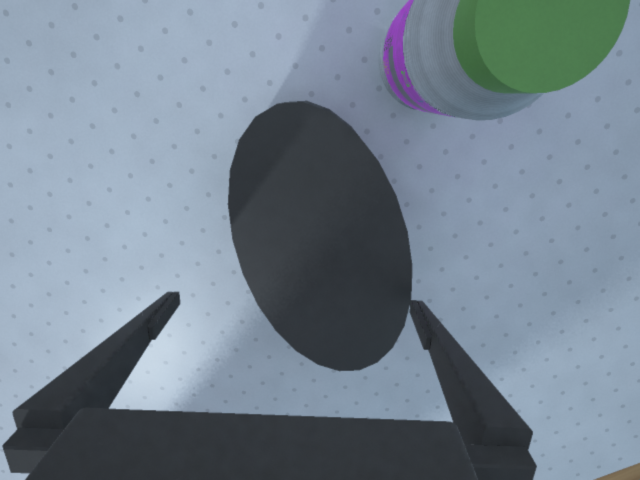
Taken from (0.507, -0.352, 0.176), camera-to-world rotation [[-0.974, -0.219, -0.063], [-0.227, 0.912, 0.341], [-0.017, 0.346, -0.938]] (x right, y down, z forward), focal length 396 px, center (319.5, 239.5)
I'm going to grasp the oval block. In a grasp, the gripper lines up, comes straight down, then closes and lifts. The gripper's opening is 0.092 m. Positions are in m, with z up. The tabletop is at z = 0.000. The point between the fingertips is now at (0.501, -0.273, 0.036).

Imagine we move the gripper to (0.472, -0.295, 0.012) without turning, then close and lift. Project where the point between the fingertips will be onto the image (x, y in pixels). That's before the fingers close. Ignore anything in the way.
(373, 247)

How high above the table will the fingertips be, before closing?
0.012 m

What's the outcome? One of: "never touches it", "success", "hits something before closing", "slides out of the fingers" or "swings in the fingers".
hits something before closing

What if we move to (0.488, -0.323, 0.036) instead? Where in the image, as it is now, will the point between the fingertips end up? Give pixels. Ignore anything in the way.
(358, 190)

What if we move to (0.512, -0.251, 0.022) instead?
(263, 323)

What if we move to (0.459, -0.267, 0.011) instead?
(384, 304)
